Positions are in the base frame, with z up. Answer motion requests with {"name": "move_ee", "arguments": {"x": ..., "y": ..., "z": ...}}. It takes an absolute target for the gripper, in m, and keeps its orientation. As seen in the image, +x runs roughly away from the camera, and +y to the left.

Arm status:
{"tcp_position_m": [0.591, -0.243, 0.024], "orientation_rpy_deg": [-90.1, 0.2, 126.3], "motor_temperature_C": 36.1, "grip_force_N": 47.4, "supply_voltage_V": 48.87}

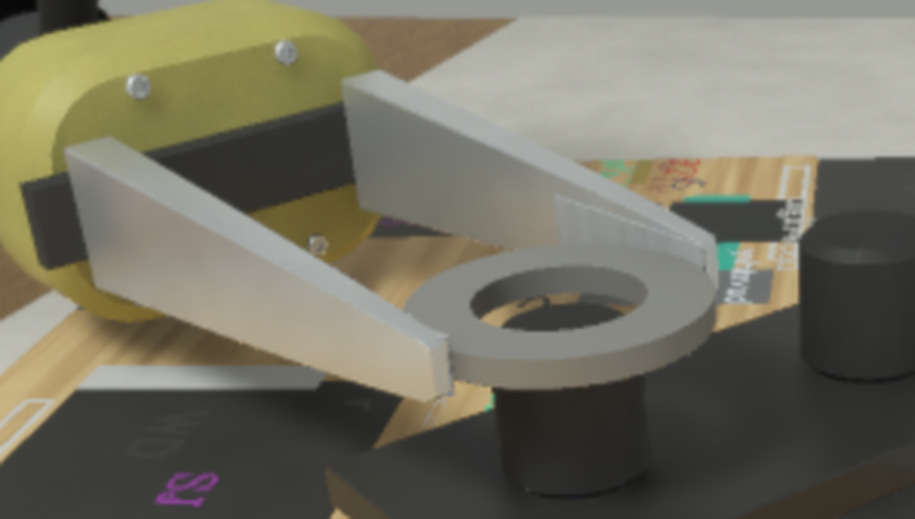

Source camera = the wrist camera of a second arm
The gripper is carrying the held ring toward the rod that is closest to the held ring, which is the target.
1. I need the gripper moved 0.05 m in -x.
{"name": "move_ee", "arguments": {"x": 0.541, "y": -0.243, "z": 0.024}}
